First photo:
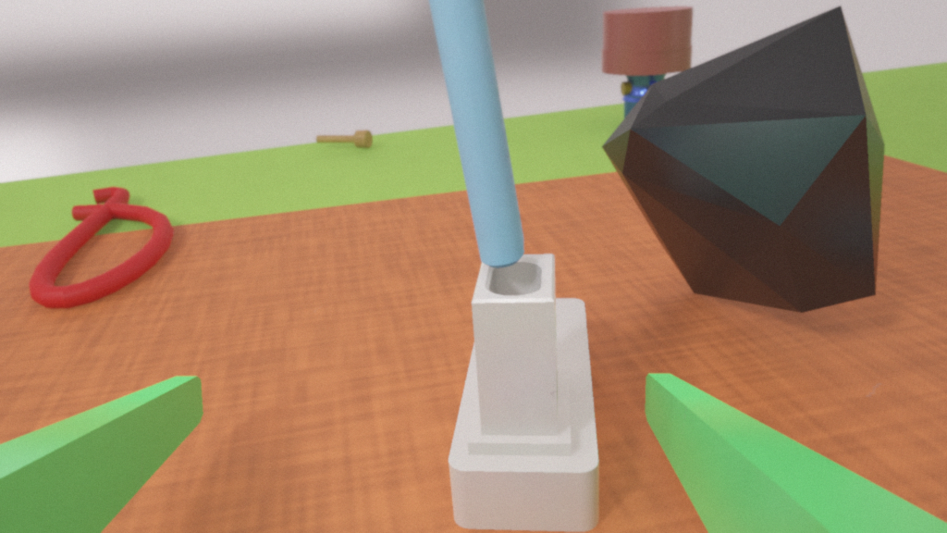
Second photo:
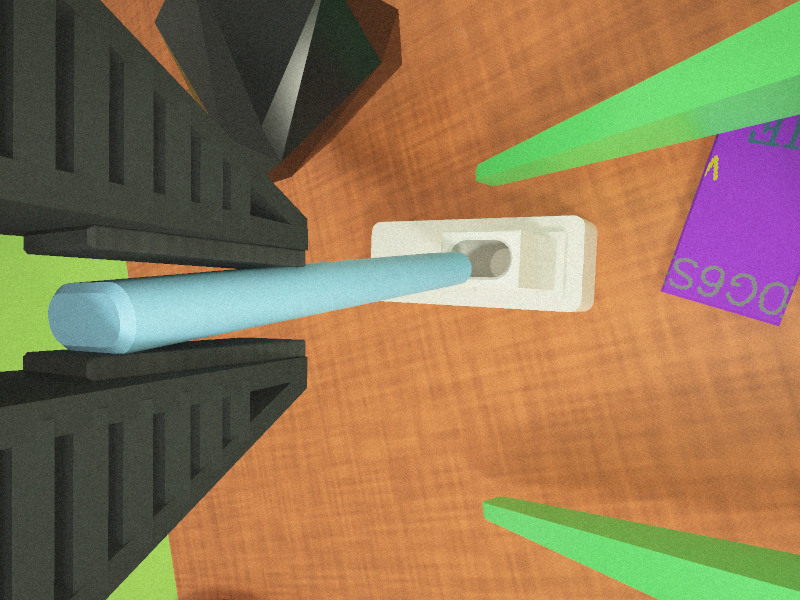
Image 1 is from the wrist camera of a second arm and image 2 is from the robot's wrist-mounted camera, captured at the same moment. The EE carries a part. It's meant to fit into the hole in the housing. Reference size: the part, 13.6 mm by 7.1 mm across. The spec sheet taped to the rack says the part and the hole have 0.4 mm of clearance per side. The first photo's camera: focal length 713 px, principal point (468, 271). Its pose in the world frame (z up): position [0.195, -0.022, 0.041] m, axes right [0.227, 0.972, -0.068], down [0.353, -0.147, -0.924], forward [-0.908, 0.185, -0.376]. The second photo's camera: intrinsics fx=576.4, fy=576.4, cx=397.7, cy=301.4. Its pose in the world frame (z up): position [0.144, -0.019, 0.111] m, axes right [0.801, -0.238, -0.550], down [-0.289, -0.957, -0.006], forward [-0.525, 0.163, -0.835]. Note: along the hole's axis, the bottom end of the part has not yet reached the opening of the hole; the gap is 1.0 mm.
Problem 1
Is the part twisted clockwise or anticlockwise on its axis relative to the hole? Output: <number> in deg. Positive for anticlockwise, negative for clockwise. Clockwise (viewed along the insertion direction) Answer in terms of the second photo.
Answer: +3

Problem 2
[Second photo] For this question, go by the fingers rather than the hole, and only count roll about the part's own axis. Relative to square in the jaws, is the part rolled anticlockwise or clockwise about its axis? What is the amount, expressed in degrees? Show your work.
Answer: Across its tip, its midline runs from (444, 256) to (445, 280)
Square in the fingers, that would run from (444, 256) to (445, 280)
So it's rolled about 0°
Final answer: 0°

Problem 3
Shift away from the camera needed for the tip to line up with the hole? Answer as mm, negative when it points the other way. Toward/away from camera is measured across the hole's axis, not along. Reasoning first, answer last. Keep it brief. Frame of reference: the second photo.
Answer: The second photo: tip at (444, 268), hole at (477, 258)
The first photo: tip at (503, 252), hole at (515, 275)
Let g be the gap along the axis, d the offset away from the second photo's camera, and s the offset downward in the second photo
s ≈ 3.2 mm
In the second photo it looks 6.8 mm out along the axis: 0.44 g + 0.9 d - 0.03 s = 6.8
In the first photo it looks 3.8 mm out along the axis: 0.92 g + 0.38 d + 0.07 s = 3.8
Solving: g = 0.9 mm, d = 7.2 mm
Final answer: -7.2

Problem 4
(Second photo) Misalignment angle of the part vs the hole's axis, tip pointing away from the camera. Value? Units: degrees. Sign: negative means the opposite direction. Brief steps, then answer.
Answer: If it were straight, the part would be seen about 29° from end-on
It's seen about 25° from end-on
Its back end leans 29 - 25 = 4° nearer to the camera, so its tip points further from the camera
Final answer: +4

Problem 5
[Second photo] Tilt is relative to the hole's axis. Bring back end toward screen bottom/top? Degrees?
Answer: Toward screen top, 6°
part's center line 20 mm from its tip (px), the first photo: (482, 136)
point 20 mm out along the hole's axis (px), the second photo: (431, 250)
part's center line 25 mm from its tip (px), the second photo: (386, 276)
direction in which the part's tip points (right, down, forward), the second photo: [0.50, -0.11, 0.86]
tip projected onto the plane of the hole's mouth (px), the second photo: (446, 268)
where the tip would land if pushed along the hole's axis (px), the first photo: (503, 258)

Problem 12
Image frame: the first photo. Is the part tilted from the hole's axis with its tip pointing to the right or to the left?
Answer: right

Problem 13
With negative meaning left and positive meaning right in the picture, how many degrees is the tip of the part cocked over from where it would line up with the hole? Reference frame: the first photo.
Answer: 7°
